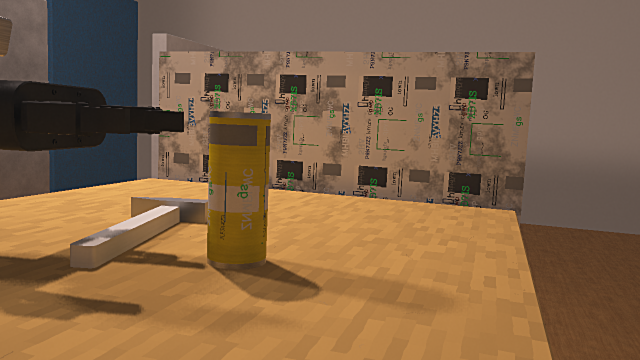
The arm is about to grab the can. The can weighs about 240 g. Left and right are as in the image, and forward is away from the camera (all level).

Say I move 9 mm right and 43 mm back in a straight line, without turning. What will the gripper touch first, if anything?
Nothing
